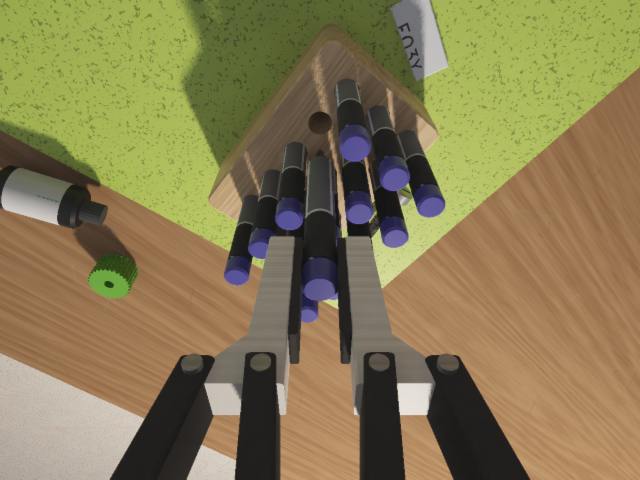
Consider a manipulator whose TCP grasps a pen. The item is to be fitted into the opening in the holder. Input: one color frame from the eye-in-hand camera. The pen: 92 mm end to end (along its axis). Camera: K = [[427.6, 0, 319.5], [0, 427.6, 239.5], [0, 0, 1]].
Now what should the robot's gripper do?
Shift the pen 6.6 mm nearer to the camera. Then guide it straight in.
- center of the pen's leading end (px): [320, 149]
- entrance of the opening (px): [320, 123]
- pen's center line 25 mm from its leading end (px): [320, 176]
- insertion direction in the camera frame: [0.00, -0.61, 0.79]
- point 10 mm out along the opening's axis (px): [320, 131]
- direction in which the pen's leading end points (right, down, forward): [0.00, -0.61, 0.79]
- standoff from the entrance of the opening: 15.1 mm
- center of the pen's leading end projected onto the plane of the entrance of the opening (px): [320, 136]
